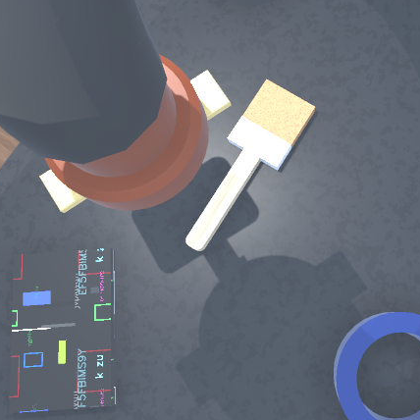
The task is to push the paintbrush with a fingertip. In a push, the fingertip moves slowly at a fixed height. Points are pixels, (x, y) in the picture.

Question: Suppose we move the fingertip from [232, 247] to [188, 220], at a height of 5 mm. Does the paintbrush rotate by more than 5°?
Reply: Yes.
